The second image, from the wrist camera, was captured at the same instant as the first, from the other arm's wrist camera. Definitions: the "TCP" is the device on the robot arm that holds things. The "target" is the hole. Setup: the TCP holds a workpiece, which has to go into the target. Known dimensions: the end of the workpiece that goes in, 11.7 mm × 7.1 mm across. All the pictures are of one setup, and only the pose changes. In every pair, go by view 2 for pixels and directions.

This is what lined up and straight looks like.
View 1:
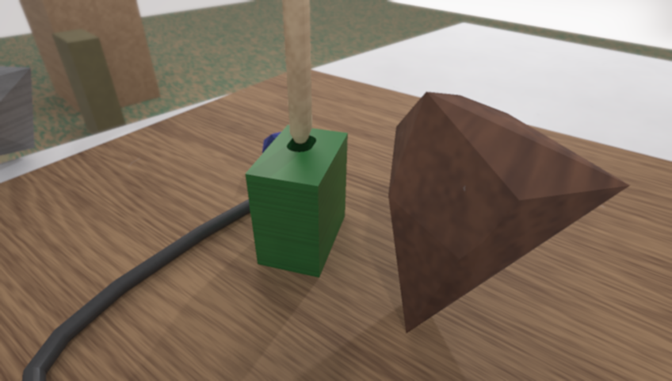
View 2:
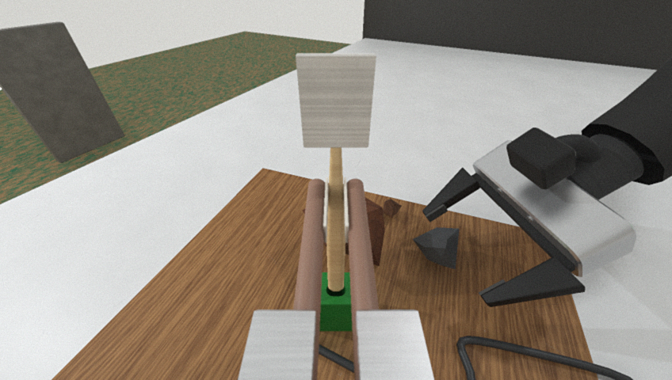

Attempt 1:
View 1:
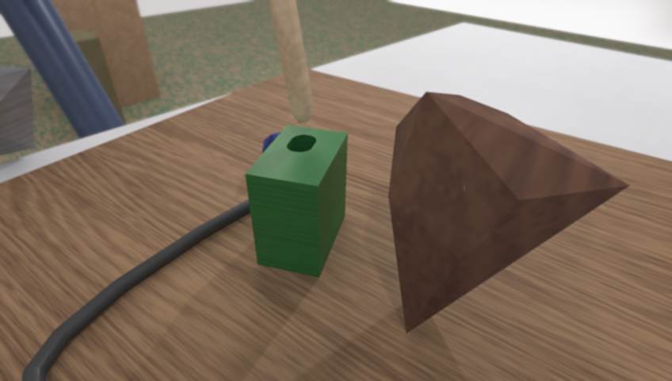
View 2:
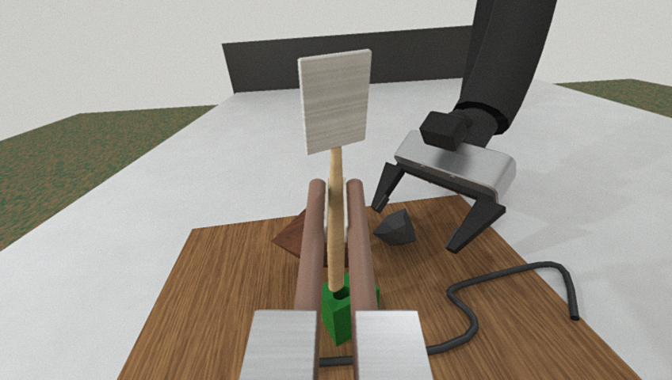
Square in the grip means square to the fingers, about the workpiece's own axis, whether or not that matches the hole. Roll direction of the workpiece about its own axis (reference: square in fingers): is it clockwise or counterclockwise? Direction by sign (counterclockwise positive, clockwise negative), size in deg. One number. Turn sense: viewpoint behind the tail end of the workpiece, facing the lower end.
27

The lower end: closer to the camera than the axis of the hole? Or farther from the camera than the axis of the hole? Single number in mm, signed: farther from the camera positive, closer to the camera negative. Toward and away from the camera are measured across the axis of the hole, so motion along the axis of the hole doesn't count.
-2.0

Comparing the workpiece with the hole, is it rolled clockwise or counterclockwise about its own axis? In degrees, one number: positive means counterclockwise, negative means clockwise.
-1

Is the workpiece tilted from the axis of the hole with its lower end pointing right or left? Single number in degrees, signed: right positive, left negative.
-3

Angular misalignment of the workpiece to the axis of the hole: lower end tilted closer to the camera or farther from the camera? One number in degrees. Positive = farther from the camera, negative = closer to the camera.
9

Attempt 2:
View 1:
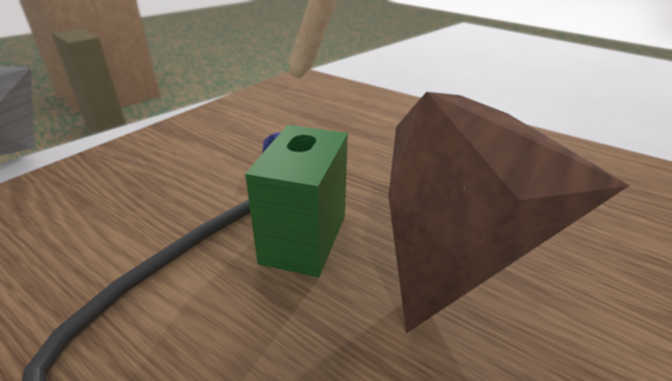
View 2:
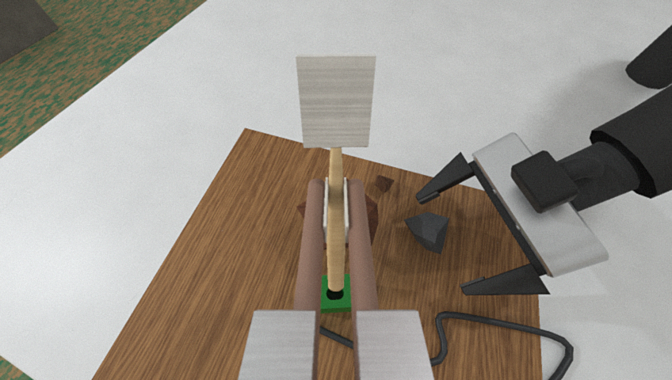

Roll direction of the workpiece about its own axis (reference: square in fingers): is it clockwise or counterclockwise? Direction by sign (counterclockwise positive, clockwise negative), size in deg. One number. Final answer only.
2

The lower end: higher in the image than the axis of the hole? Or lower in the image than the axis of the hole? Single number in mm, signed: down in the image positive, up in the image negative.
0.6

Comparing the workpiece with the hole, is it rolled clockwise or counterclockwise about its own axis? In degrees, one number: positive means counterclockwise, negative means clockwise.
-2

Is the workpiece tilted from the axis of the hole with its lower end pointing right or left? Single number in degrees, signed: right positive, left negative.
1

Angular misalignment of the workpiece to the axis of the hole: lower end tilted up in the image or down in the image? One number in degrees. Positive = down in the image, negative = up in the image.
22

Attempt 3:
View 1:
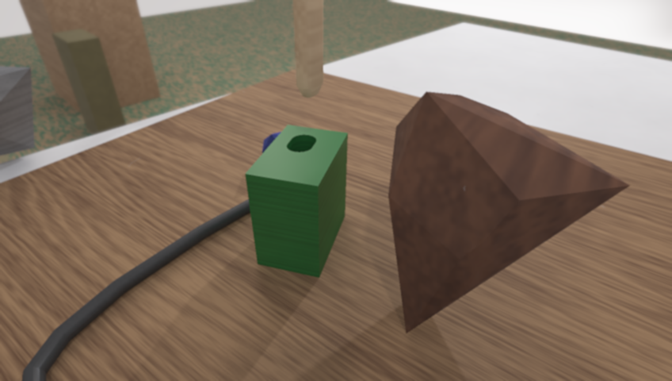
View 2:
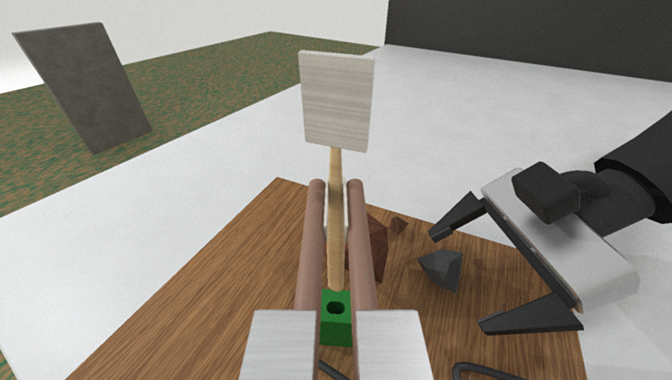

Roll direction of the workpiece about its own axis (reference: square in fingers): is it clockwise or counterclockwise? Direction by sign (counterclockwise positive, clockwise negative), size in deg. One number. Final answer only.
-20

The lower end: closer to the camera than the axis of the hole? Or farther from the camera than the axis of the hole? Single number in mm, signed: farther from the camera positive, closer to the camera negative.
4.0

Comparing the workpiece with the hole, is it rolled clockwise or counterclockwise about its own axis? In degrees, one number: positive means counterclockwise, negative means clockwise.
-15

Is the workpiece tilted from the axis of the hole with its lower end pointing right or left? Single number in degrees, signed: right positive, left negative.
0

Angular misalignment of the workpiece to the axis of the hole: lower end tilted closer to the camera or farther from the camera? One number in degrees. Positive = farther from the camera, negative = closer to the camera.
0

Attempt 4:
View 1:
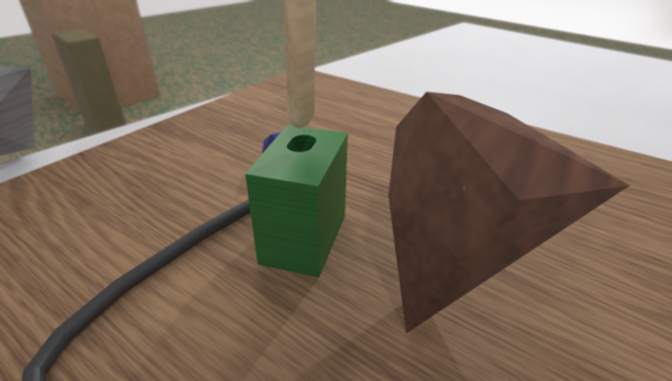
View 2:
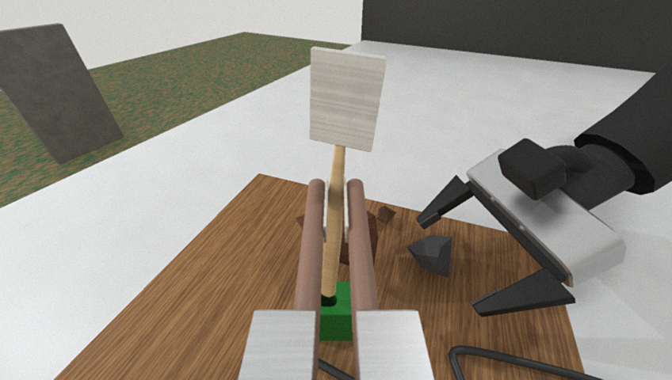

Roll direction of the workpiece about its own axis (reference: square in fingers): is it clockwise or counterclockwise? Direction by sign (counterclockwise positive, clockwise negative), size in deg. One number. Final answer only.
-18

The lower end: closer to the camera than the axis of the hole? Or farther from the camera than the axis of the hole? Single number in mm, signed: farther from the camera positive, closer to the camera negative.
0.2

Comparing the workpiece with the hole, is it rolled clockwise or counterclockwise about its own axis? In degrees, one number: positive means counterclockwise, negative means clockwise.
-18

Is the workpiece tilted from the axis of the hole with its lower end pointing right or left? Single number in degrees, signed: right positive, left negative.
-4

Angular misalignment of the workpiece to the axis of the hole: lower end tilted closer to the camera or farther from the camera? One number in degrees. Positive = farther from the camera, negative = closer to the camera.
-3
